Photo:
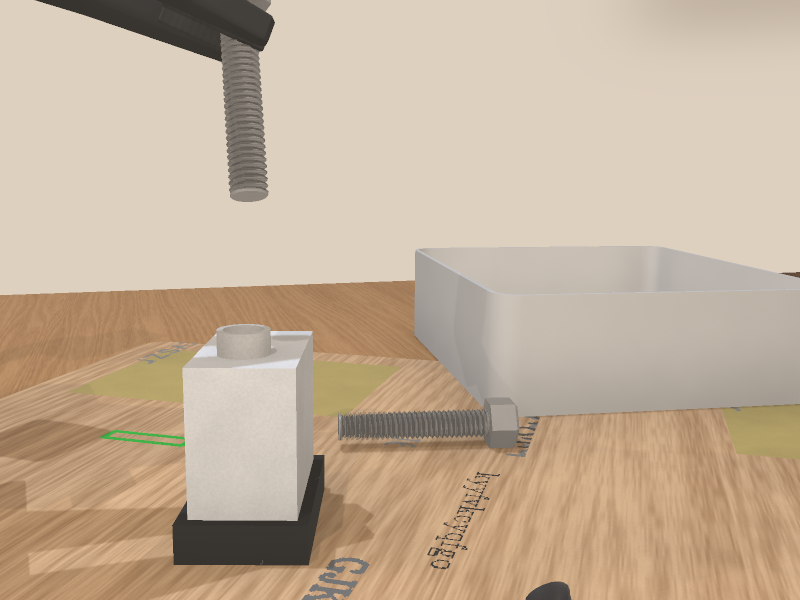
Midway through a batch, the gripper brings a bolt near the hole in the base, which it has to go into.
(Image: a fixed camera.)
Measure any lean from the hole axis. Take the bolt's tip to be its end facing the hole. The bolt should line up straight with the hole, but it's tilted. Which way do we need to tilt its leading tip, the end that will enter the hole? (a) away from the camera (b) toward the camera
a

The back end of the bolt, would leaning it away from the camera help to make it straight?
No

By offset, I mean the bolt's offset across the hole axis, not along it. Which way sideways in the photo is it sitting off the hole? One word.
right

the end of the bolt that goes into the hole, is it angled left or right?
right
